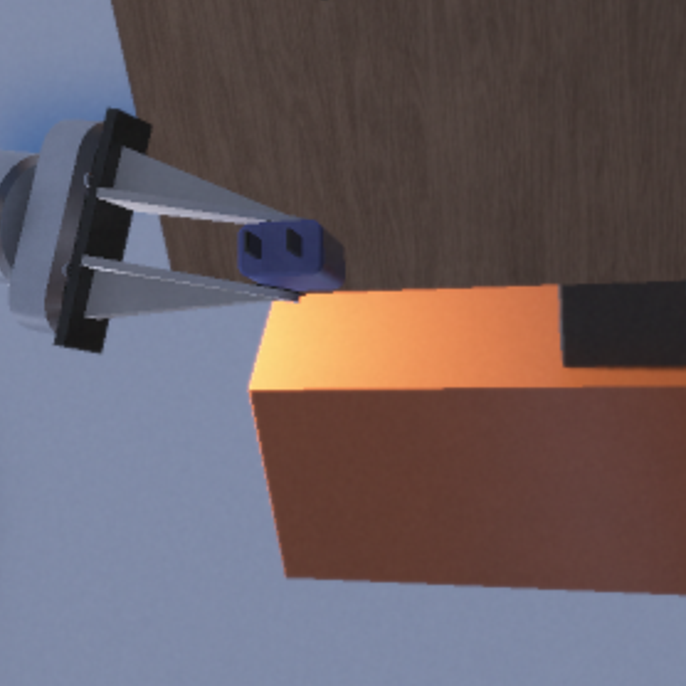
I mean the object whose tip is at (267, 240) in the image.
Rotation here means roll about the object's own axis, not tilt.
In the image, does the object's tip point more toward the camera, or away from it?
toward
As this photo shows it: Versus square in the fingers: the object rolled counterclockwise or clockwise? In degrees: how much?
13 degrees counterclockwise
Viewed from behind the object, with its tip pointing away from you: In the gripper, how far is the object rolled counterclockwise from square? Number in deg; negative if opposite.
-13
